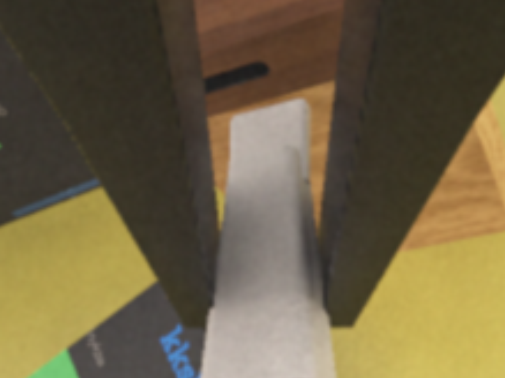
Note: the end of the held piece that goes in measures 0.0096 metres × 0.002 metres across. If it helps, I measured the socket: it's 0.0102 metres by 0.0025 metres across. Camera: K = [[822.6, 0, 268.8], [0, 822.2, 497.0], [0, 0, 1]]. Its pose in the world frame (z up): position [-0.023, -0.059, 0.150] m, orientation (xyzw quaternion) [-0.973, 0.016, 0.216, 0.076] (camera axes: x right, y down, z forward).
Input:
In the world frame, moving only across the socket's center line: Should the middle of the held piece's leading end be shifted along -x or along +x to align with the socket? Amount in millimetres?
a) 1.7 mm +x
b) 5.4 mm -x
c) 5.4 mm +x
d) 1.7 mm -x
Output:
b
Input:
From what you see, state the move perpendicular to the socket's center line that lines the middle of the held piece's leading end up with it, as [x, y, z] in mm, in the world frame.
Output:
[-5.4, 0.0, 0.0]
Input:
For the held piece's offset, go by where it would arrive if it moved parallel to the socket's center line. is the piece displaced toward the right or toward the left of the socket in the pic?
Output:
toward the right
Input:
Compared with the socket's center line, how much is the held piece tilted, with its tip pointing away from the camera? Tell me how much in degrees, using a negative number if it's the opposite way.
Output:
0
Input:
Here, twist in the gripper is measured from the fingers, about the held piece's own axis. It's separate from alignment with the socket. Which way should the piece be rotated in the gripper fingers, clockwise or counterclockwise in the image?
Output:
Clockwise
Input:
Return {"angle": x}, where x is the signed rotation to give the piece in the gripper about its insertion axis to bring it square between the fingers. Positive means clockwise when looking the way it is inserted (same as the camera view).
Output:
{"angle": 23}
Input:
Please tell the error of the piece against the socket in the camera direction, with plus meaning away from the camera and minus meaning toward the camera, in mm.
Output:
-2.4 mm
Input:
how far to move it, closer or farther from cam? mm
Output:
farther, 2.4 mm
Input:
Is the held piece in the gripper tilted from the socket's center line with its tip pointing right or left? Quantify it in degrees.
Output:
0°
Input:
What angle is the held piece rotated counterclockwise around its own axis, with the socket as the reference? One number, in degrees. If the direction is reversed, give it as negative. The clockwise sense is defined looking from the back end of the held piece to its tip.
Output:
-2
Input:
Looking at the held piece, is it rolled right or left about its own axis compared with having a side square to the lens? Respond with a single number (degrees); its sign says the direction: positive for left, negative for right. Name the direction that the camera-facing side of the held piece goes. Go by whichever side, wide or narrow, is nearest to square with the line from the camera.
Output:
23
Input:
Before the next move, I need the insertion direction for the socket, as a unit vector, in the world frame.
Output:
[0.00, 1.00, 0.00]
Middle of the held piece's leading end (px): [269, 112]
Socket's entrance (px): [228, 79]
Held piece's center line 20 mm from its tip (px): [269, 275]
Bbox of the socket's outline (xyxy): [190, 62, 267, 94]
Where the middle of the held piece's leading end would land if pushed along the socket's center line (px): [269, 66]
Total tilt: 0°
